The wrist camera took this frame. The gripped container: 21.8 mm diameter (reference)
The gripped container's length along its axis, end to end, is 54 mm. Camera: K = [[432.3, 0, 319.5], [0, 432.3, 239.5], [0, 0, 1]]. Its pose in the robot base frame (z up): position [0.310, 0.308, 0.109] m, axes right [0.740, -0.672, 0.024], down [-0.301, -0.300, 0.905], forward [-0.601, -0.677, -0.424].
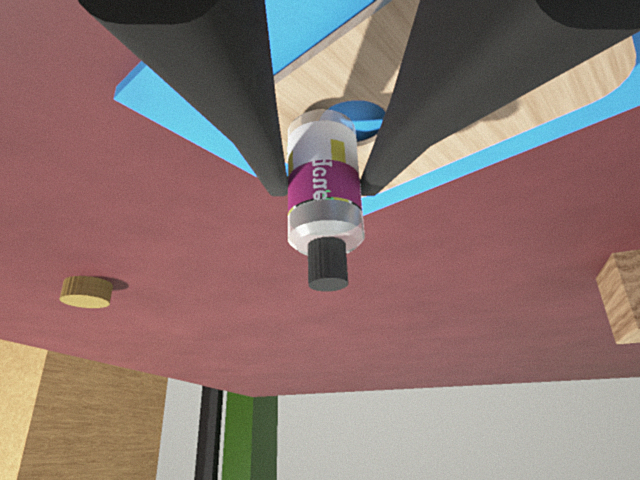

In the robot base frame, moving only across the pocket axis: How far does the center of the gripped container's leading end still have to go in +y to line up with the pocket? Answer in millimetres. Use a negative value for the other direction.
-10.0
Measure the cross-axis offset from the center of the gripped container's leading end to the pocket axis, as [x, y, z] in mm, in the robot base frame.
[5.5, -10.0, 0.0]
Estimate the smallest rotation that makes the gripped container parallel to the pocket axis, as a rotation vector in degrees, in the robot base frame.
[0, -1, 0]
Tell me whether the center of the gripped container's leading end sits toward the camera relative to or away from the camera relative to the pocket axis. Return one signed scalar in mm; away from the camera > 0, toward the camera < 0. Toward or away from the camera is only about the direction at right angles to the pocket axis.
-4.4
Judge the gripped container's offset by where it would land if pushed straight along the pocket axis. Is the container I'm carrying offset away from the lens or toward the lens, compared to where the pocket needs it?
It's offset toward the lens.
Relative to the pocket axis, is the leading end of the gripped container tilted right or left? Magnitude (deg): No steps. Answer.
left, 1 degree
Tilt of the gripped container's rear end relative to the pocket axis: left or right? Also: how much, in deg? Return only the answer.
right, 1 degree
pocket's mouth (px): (353, 129)
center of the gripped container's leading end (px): (321, 128)
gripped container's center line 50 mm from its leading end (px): (327, 271)
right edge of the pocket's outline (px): (389, 127)
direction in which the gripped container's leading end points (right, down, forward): [-0.03, -0.90, 0.44]
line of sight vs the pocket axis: 51 degrees
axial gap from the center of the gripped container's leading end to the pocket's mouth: 2.4 mm
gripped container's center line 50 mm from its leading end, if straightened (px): (326, 272)
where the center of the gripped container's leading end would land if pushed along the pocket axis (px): (321, 122)
